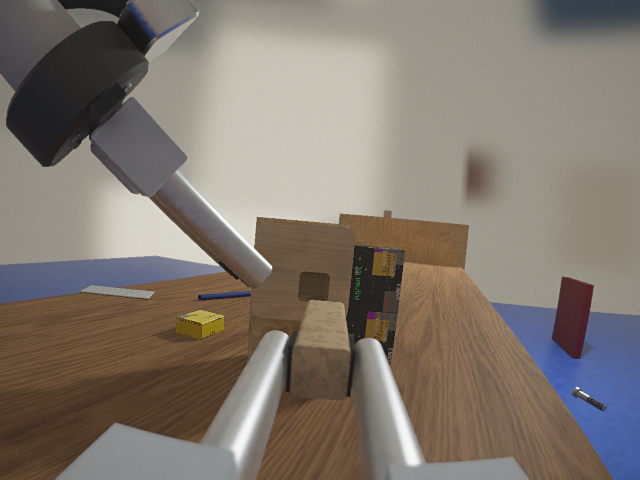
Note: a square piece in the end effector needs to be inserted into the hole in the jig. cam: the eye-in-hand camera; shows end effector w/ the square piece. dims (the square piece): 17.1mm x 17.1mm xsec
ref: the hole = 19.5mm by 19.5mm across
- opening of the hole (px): [313, 287]
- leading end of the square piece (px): [324, 319]
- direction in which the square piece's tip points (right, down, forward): [0.04, -0.06, 1.00]
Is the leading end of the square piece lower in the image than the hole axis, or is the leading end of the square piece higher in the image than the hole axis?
lower
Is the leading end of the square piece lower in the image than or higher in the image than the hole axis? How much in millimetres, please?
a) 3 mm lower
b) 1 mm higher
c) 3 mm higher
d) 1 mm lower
a
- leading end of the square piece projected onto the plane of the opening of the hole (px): [310, 292]
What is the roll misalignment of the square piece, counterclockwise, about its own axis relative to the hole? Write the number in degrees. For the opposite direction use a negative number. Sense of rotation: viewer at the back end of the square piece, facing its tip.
1
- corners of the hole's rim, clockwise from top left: [300, 271], [330, 273], [327, 303], [297, 301]
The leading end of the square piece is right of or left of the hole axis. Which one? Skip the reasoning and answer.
left
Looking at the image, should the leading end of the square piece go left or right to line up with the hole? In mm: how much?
right, 2 mm
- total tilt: 9°
